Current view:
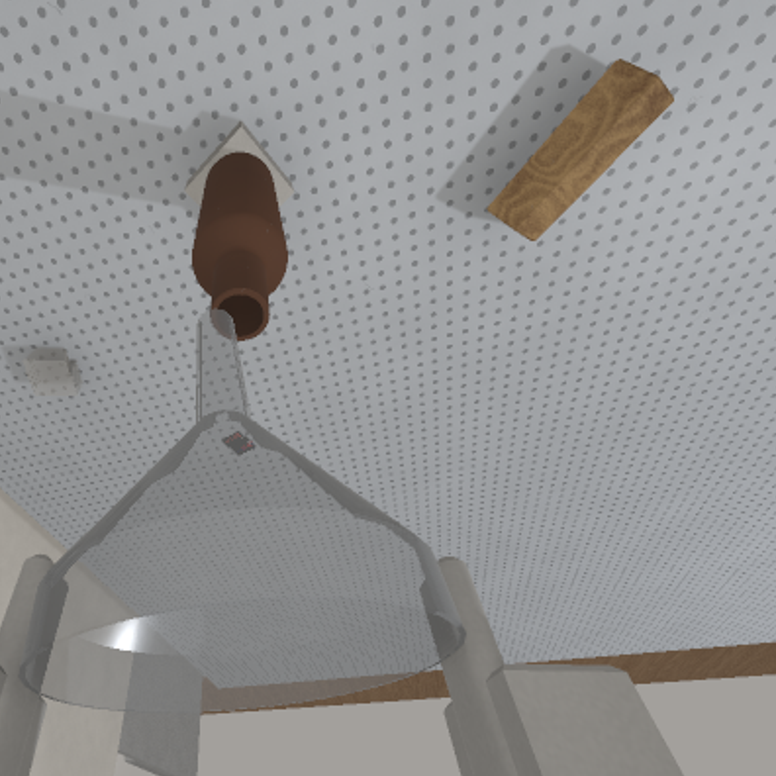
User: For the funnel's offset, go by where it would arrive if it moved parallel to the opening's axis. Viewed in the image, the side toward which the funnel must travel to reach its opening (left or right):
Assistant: Right
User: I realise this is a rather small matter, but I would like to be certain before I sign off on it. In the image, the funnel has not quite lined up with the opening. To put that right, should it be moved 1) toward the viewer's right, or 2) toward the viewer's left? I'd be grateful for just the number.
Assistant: 1
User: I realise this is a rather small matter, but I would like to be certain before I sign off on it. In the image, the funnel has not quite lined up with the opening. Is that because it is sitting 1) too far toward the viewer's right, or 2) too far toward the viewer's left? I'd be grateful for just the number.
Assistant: 2
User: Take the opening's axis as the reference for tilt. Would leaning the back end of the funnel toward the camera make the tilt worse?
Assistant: No
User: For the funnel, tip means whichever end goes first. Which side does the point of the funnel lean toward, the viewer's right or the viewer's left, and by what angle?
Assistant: The viewer's left, 5°
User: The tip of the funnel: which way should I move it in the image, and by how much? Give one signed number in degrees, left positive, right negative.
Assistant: -5°
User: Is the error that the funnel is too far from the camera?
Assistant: No
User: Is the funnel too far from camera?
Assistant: No
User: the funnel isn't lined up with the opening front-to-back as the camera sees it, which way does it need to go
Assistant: back, away from the camera
